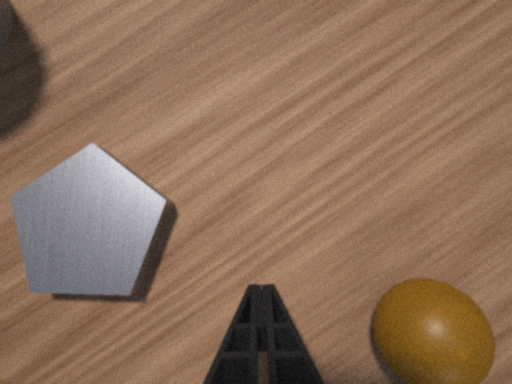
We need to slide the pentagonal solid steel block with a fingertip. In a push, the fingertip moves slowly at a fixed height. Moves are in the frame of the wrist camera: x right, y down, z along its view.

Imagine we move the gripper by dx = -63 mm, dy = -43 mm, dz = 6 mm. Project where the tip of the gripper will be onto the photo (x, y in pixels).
[140, 209]

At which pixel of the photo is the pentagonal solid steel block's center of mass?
[93, 224]

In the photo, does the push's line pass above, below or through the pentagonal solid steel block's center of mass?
Above it

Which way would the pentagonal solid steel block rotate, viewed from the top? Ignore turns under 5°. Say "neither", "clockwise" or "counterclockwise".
counterclockwise

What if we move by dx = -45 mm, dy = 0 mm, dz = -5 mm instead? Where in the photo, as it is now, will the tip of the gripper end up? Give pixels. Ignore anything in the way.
[169, 300]
